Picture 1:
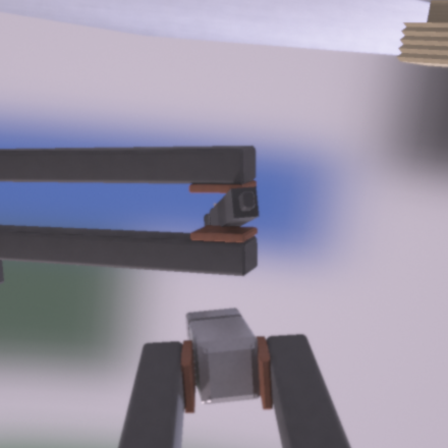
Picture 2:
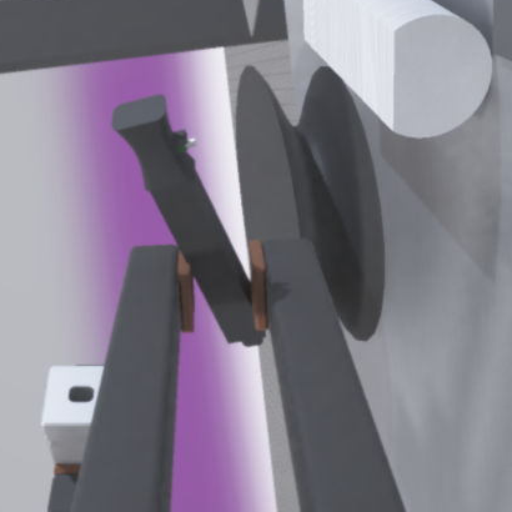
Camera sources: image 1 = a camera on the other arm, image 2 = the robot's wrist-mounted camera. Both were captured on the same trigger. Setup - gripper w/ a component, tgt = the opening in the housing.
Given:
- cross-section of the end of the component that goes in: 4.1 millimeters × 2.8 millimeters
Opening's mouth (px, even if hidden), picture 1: (213, 337)
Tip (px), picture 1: (248, 199)
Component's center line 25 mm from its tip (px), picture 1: (231, 212)
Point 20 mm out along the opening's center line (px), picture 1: (202, 313)
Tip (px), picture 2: (253, 341)
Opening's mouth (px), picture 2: (81, 393)
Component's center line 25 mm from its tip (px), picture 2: (212, 258)
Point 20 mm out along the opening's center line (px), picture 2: (64, 328)
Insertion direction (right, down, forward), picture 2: [0.09, 0.73, 0.67]
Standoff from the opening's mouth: 1.2 mm
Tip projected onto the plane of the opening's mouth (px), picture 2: (253, 344)
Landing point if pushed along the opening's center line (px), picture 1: (249, 200)
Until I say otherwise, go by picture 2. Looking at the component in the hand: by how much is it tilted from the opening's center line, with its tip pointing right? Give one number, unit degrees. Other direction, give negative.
15
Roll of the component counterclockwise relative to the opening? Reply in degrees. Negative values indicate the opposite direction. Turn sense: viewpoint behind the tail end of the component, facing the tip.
1
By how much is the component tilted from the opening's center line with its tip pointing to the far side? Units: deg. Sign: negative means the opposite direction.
-2
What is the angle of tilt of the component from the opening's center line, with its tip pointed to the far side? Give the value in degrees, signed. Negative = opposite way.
-2
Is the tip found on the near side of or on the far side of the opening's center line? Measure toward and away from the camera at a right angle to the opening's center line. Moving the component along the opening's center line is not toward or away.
Far side
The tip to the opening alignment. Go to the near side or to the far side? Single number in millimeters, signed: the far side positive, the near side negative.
-5.7
